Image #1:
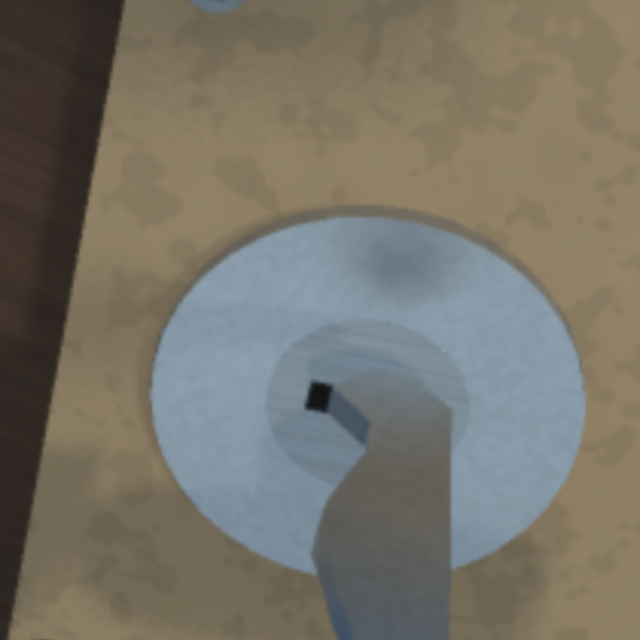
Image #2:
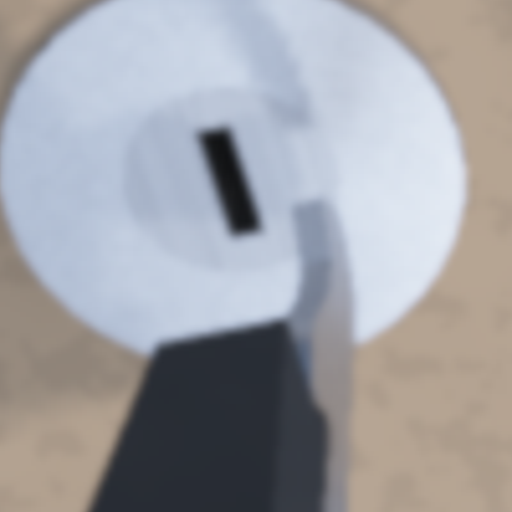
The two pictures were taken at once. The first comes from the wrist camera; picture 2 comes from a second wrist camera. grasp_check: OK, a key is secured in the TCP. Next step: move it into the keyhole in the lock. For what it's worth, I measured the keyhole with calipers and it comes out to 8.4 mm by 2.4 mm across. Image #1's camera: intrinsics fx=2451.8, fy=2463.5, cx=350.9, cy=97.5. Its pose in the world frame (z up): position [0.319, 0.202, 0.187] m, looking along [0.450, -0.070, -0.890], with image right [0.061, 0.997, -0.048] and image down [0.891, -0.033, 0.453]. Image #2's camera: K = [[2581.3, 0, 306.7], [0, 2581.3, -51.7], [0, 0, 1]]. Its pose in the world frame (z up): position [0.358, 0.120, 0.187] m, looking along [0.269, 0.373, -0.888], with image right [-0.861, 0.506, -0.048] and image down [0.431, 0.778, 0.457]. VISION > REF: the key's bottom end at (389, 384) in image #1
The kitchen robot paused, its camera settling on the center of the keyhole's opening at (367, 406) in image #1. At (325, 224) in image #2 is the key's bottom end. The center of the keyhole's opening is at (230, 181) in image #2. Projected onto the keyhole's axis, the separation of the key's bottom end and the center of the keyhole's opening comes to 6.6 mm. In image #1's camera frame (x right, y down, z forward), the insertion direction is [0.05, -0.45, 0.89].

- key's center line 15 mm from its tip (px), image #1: (381, 525)
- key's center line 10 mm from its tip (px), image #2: (319, 320)
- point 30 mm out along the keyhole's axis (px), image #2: (188, 482)
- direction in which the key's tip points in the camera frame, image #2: [0.04, -0.46, 0.89]
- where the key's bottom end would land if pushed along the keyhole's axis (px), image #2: (329, 166)
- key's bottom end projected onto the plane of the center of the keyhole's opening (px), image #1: (392, 329)
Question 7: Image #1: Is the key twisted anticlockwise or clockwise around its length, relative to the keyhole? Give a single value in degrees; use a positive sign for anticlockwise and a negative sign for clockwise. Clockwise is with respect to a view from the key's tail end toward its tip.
1
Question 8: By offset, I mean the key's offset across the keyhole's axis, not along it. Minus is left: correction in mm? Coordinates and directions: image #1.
-1 mm
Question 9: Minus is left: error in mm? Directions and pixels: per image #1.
1 mm
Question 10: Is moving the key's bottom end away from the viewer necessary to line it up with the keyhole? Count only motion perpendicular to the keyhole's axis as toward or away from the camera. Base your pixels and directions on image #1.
yes
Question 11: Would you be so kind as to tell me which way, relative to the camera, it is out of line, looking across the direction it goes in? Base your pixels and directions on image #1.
Toward the camera
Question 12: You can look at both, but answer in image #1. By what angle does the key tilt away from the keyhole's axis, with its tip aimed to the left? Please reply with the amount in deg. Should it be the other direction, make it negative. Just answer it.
0
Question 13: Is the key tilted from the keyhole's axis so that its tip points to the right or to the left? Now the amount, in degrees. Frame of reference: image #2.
0 degrees
